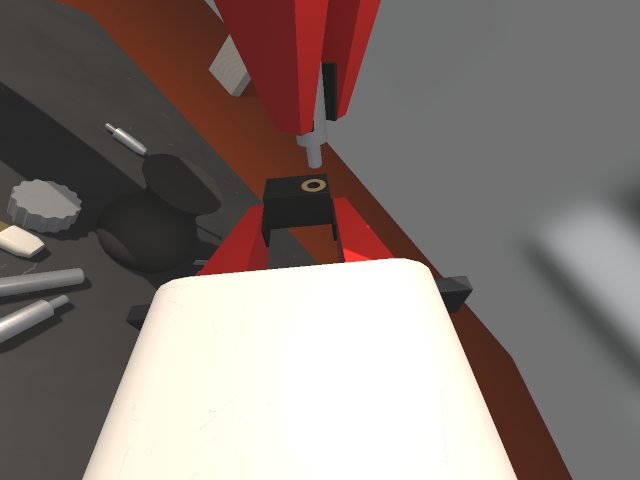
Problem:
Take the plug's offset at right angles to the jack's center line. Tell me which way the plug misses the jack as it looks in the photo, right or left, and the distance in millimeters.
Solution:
Right, 2 millimeters

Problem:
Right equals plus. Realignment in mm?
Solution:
-2 mm

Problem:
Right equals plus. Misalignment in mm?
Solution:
2 mm

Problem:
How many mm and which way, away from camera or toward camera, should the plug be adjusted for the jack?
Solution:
4 mm away from the camera.
